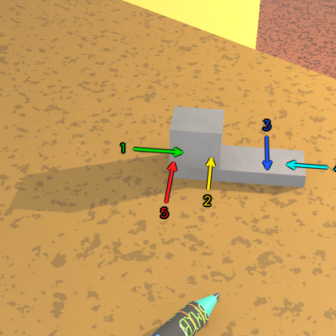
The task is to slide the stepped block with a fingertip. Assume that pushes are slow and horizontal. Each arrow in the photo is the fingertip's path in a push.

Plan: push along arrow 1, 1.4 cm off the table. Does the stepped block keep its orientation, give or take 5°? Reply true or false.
true
